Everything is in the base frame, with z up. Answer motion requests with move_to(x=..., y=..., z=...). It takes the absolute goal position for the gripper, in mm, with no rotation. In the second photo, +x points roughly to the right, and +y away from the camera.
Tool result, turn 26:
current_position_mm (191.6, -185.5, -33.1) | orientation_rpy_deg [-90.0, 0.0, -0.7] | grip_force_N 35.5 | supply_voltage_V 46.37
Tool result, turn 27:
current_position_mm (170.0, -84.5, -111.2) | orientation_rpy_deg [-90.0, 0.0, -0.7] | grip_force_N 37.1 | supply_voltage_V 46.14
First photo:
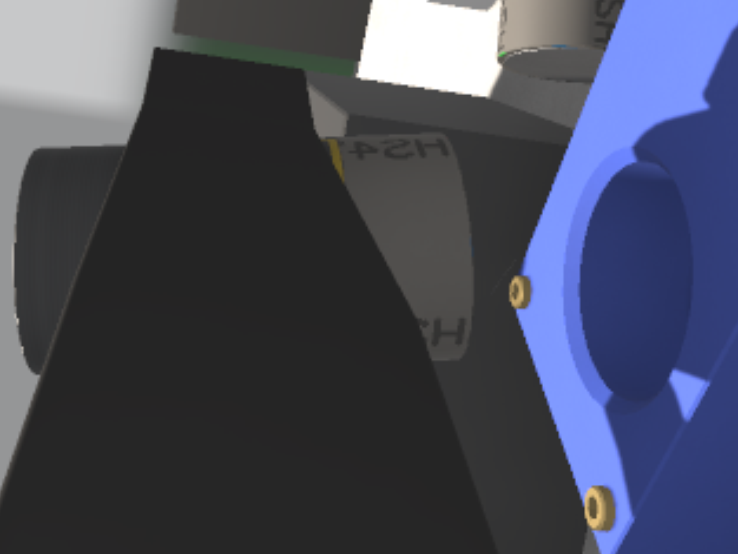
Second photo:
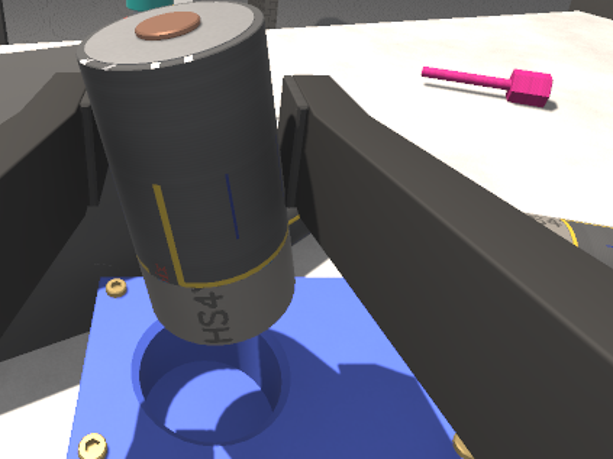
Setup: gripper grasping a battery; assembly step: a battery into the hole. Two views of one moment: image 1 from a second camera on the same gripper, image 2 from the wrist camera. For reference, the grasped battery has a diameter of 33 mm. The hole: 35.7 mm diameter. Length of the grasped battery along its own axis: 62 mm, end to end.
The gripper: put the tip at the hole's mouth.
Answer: move_to(x=168.3, y=-84.5, z=-138.4)
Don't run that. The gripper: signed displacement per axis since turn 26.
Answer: (-21.6, 101.0, -78.1)
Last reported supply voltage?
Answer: 46.14 V
